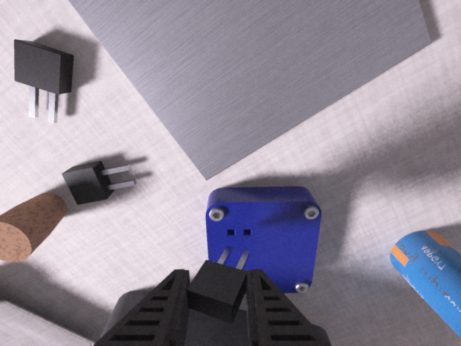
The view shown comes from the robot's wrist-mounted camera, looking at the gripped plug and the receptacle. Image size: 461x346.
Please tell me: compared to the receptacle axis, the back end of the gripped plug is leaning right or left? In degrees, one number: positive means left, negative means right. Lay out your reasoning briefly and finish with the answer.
Leading end at (238, 250)
20 mm back along its center line: (220, 285)
If it were straight, that would be at (240, 287)
The difference has a component of 19.7 px left
At about 2.72 px/mm, that's 19.7 / 2.72 = 7.2 mm
Its back end leans asin(7.2 / 20) = 21° that way, so its leading end points right
Answer: 21
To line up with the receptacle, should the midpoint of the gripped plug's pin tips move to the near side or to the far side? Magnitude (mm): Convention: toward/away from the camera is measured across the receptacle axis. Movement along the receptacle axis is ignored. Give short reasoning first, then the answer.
Leading end at (238, 250), receptacle at (239, 232)
Gap along the axis ≈ 12.5 mm
Pushed straight in, it lands at (237, 232)
Its miss has a component of 0.1 px to the far side
Scale that way ≈ 1.71 px/mm
Offset = 0.1 / 1.71 = 0.1 mm
Answer: 0.1 mm to the near side
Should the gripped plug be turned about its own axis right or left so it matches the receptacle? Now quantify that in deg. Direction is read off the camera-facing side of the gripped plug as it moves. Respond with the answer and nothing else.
1° left
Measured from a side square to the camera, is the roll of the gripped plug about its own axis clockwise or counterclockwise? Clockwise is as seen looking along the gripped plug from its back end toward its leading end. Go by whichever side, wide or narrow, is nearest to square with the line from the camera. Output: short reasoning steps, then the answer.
Across its leading end, its midline runs from (227, 247) to (249, 253)
Square to the camera, that would run from (228, 244) to (249, 256)
So it's rolled about 21° counterclockwise
Answer: counterclockwise
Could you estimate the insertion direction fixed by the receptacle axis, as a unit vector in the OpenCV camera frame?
[0.00, -0.40, 0.92]
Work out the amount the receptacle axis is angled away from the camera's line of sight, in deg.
37
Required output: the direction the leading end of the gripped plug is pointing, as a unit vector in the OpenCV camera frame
[0.36, -0.38, 0.85]
